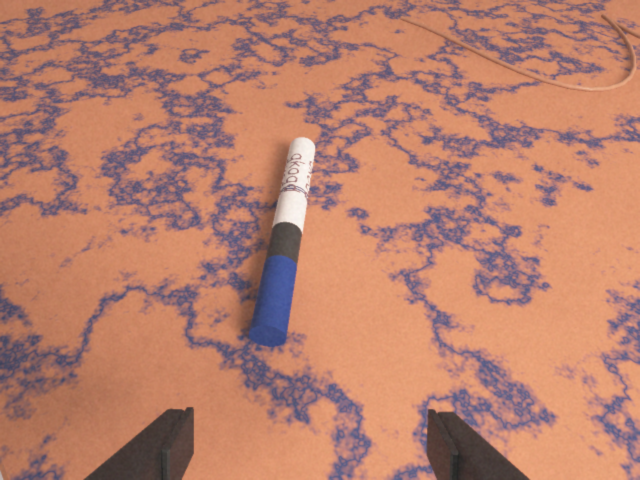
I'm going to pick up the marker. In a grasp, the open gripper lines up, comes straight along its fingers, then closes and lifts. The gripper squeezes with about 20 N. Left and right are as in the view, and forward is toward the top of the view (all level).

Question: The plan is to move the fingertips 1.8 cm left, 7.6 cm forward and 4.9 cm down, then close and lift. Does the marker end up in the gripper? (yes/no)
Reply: yes

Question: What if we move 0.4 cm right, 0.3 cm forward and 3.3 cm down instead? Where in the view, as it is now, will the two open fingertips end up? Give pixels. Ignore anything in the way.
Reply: (225, 465) and (420, 466)

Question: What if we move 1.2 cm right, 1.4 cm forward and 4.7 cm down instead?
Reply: (255, 448) and (430, 450)

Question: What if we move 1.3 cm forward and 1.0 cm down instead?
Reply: (207, 401) and (414, 403)

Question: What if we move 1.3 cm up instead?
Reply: (185, 407) and (435, 409)

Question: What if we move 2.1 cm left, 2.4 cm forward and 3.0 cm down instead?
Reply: (162, 396) and (342, 398)

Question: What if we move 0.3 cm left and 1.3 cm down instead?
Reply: (191, 448) and (408, 450)

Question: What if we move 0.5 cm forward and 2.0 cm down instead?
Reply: (207, 442) and (412, 444)
